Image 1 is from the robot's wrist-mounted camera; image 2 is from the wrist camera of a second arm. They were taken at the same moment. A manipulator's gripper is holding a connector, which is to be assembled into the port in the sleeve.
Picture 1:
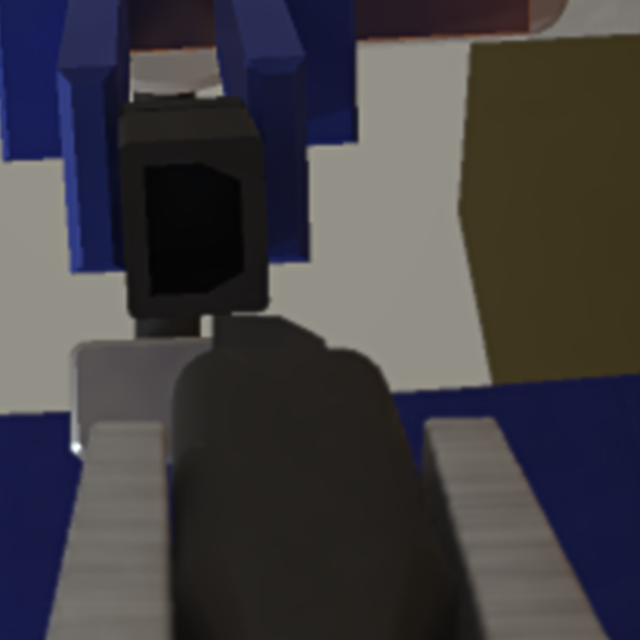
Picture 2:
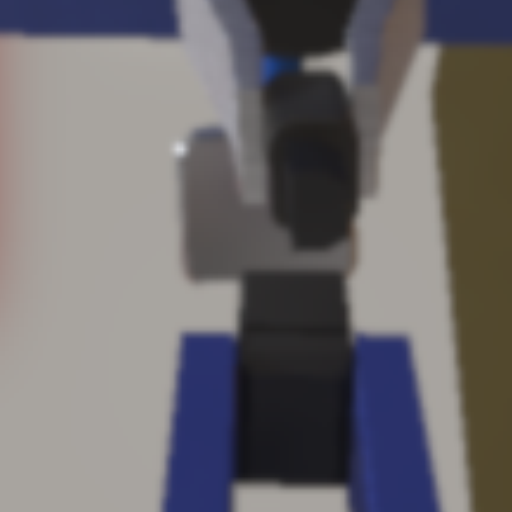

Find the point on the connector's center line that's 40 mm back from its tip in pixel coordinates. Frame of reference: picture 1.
(300, 628)

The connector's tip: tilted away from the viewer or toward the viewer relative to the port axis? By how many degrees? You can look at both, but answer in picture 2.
Away, 2°

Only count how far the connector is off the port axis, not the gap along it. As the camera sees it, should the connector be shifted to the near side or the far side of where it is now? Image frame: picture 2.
the far side

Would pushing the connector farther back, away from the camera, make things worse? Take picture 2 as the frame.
No

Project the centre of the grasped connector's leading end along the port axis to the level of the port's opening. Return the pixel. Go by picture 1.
(241, 291)

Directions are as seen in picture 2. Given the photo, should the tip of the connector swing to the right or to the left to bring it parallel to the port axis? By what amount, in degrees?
Left, 2°

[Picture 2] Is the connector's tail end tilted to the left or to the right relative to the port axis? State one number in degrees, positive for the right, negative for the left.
-2

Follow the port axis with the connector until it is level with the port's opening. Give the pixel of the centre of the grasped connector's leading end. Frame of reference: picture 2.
(325, 286)

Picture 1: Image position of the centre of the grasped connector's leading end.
(266, 389)

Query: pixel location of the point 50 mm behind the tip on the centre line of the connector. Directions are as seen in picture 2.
(304, 118)

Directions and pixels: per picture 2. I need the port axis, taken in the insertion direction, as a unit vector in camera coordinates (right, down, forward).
[-0.02, 0.41, -0.91]

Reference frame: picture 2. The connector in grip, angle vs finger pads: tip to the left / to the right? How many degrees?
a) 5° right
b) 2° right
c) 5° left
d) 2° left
b

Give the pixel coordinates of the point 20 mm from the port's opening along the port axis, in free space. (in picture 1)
(204, 283)

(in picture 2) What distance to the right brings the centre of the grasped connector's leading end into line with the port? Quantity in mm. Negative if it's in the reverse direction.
-4.5

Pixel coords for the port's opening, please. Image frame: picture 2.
(292, 331)

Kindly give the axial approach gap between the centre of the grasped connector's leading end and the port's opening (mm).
29.6 mm

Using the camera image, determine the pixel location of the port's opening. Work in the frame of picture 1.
(195, 228)

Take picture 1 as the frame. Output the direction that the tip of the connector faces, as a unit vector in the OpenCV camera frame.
[0.03, -0.18, 0.98]

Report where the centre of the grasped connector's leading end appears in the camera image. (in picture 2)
(320, 213)

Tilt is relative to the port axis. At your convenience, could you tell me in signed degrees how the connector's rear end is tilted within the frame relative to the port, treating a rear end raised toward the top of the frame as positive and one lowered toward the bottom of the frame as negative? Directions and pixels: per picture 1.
-2°

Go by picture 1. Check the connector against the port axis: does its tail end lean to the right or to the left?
Left

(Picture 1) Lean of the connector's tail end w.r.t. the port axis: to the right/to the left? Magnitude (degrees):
Left, 2°
